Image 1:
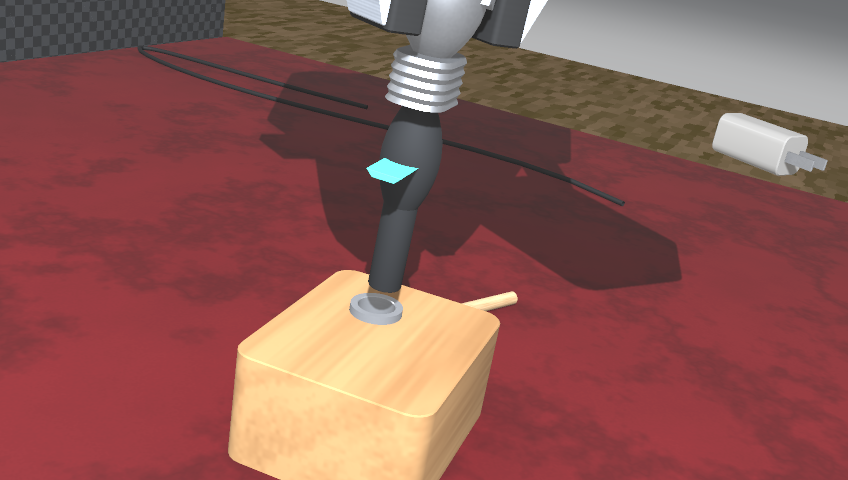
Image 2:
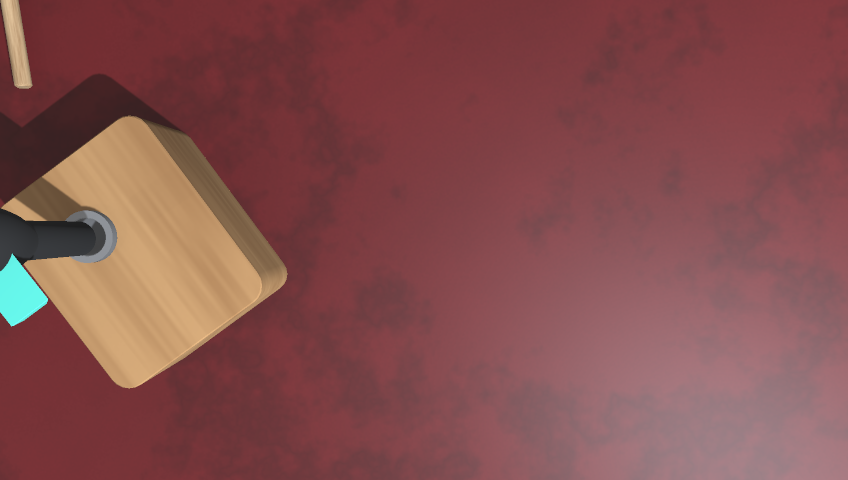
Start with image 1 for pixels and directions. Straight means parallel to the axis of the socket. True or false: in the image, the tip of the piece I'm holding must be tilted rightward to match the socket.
True

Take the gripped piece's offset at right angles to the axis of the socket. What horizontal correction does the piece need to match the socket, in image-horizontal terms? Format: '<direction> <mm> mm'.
left 1 mm

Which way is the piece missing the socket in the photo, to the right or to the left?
It's missing it to the right.

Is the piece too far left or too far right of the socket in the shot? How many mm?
Right, 1 mm

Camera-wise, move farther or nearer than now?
Farther

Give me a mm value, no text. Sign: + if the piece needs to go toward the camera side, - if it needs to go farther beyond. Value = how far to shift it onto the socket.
-2

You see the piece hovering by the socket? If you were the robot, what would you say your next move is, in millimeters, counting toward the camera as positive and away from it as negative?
-2 mm
